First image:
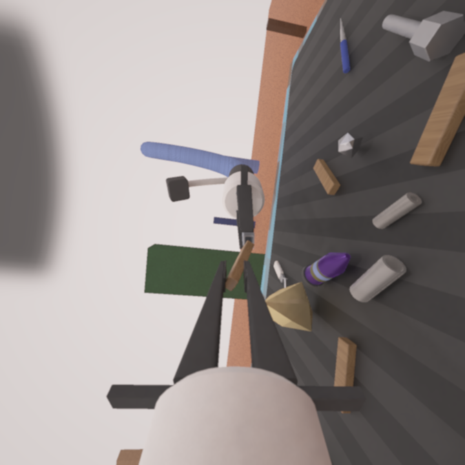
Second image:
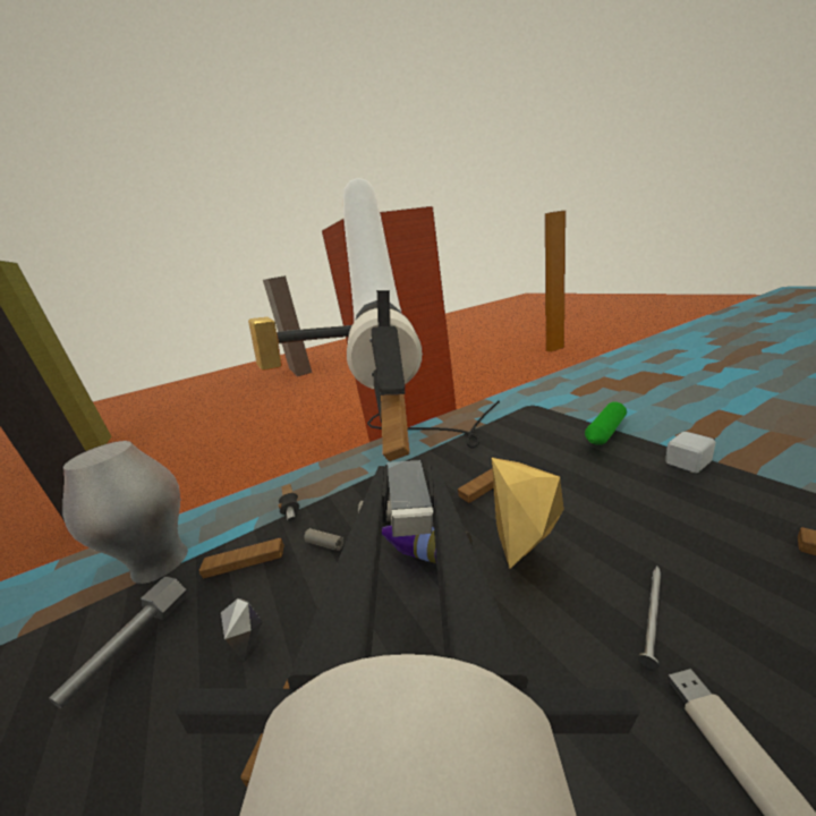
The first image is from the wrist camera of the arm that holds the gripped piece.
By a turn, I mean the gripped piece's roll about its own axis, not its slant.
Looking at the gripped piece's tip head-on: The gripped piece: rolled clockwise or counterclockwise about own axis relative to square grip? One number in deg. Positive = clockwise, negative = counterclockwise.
-27

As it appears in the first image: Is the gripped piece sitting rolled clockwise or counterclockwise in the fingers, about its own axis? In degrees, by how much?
clockwise, 27 degrees

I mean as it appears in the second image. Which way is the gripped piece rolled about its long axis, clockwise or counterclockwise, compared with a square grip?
counterclockwise

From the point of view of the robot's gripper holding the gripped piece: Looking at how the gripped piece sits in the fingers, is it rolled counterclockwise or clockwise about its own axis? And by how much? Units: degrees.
clockwise, 27 degrees
